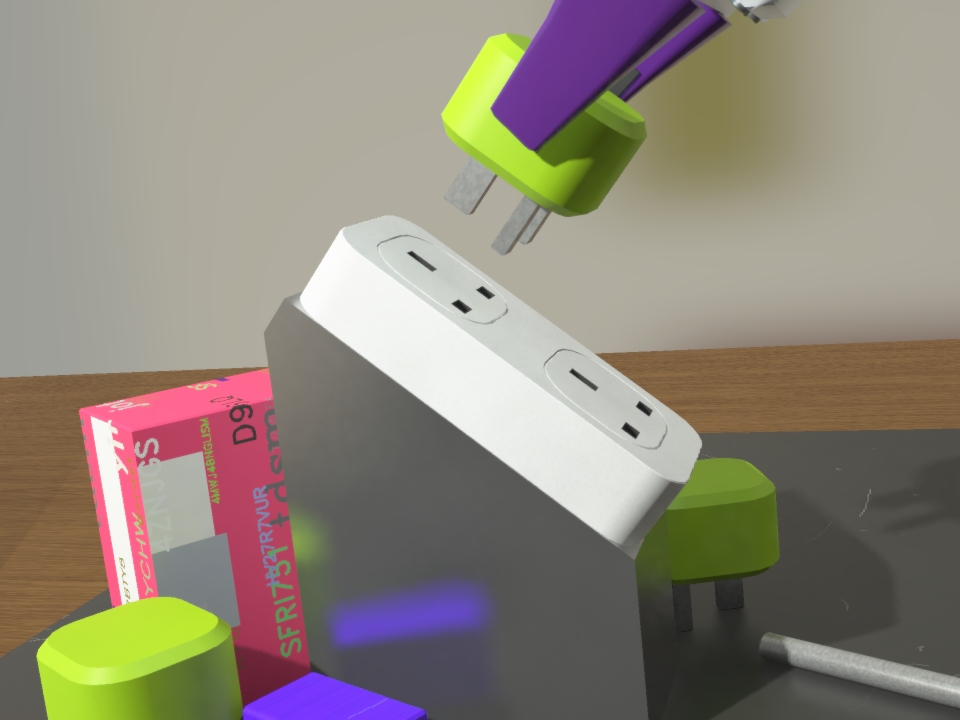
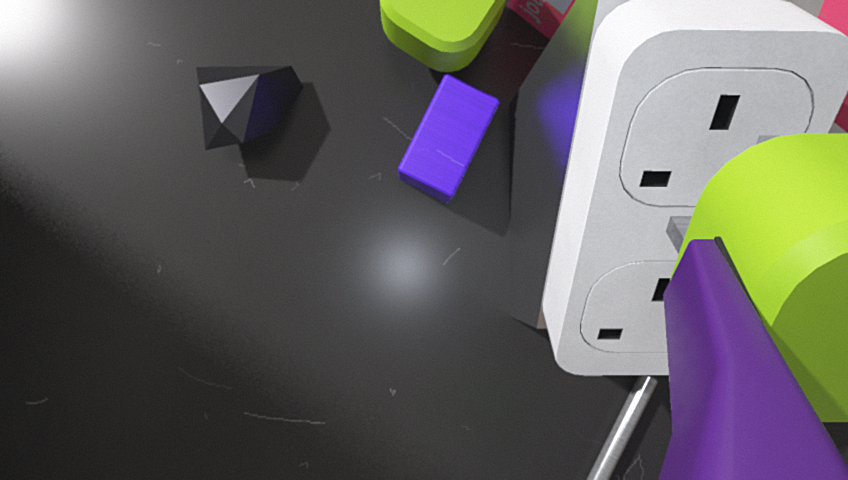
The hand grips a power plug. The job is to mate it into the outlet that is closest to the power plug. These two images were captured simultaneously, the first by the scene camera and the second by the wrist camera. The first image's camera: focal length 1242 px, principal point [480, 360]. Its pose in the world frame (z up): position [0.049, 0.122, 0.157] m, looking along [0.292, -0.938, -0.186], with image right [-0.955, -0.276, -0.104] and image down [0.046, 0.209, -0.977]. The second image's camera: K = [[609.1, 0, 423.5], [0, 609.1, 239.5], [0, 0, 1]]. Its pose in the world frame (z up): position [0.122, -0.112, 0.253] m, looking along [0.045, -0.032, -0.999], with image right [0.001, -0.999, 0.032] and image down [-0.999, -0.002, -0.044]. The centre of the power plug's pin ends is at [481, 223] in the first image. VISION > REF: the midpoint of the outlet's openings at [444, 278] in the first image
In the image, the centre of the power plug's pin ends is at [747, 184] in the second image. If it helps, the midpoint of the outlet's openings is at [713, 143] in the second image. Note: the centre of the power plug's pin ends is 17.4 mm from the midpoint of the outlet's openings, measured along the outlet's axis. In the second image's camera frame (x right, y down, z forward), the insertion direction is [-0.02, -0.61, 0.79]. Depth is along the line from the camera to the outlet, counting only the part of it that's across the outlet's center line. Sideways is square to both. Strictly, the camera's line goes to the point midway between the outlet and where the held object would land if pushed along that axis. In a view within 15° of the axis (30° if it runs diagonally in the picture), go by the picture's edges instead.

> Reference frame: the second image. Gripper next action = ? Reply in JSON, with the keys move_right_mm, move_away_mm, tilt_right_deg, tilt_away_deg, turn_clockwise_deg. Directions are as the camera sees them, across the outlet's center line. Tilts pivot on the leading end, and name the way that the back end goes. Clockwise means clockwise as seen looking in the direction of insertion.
{"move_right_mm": 0.1, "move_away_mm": -0.1, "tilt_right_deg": 0, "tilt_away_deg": 0, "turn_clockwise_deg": 0}
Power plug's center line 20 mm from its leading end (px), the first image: [523, 158]
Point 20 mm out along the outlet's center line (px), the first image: [485, 215]
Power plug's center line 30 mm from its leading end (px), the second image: [828, 282]
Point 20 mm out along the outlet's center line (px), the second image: [753, 191]
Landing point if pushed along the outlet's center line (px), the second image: [713, 143]
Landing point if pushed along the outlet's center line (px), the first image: [445, 278]
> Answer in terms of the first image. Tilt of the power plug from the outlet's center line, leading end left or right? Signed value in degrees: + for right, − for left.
0
